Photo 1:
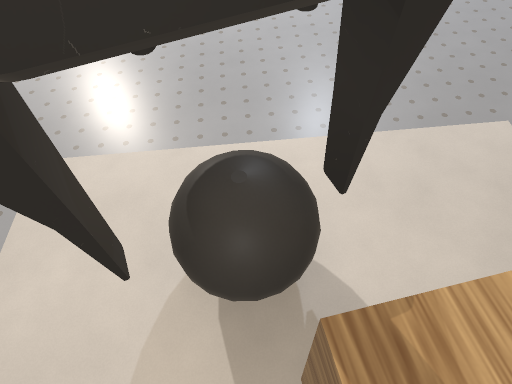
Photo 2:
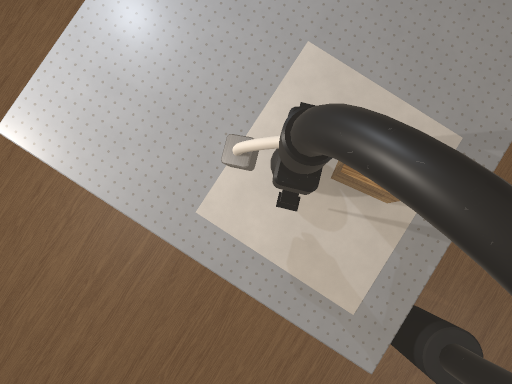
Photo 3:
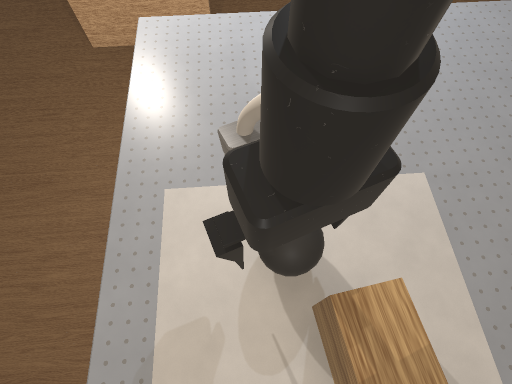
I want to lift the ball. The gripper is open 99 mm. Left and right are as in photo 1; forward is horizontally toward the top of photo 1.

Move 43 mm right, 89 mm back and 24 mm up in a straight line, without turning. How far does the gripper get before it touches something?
About 66 mm
